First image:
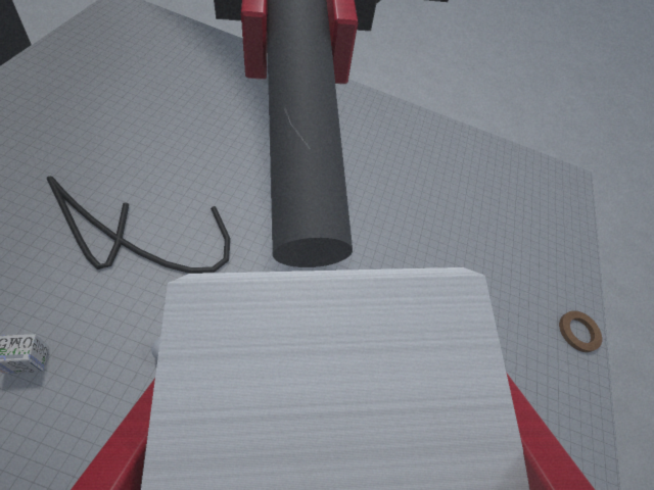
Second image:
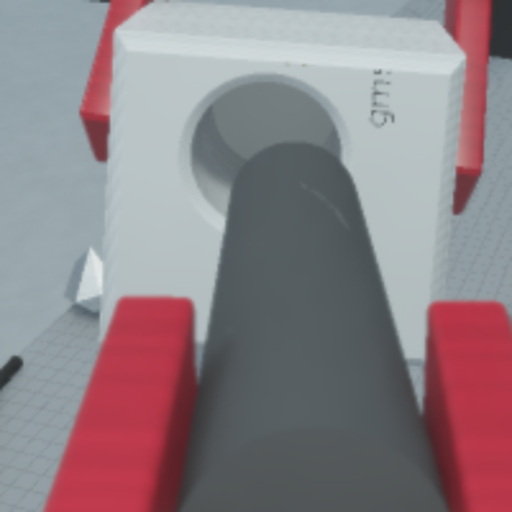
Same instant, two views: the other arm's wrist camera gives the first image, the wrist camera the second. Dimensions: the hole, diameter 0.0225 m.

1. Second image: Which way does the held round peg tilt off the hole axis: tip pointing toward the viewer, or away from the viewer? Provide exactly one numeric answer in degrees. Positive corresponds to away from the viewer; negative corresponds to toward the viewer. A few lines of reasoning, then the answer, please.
If it were straight, the held round peg would be seen about 18° from end-on
It's seen about 16° from end-on
Its tail end leans 18 - 16 = 2° toward the viewer, so its tip points away from the viewer
So: 2
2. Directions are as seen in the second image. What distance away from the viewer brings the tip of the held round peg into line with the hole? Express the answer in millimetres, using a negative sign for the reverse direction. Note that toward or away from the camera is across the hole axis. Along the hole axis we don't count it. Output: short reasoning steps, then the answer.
The second image: tip at (293,205), hole at (265,159)
The first image: tip at (312,253), hole at (337,296)
Let g be the gap along the axis, d the offset away from the second image's camera, and s the offset to the right in the second image
s ≈ 4.7 mm
In the second image it looks 5.5 mm out along the axis: 0.28 g + 0.96 d - 0.05 s = 5.5
In the first image it looks 9.6 mm out along the axis: 0.95 g - 0.31 d + 0.01 s = 9.6
Solving: g = 11.0 mm, d = 2.8 mm
So: -2.8
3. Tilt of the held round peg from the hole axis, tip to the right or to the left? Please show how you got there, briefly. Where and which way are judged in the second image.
Tip at (293,205)
50 mm back along its center line: (302,365)
If it were straight, that would be at (282,386)
The difference has a component of 17.9 px to the right
At about 11.4 px/mm, that's 17.9 / 11.4 = 1.6 mm
Its tail end leans asin(1.6 / 50) = 2° that way, so its tip points to the left
So: Left
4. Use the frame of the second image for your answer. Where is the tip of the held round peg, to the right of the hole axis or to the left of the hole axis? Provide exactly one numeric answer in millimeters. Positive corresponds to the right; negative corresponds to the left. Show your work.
Tip at (293,205), hole at (265,159)
Gap along the axis ≈ 11.0 mm
Pushed straight in, it lands at (295,181)
Its miss has a component of 32.2 px to the right
Scale that way ≈ 6.83 px/mm
Offset = 32.2 / 6.83 = 4.7 mm
So: 4.7
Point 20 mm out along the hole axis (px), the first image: (332,211)
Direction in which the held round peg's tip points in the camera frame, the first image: [0.08, 0.92, -0.38]
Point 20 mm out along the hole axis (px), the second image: (258,202)
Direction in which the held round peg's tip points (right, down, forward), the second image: [-0.02, -0.09, 1.00]
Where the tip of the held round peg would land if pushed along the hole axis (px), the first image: (314,301)
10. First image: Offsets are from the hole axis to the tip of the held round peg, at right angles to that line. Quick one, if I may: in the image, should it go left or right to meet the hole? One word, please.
right
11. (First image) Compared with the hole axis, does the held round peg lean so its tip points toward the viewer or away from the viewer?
Away
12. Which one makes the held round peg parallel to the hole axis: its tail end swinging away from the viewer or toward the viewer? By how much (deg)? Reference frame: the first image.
2 deg away
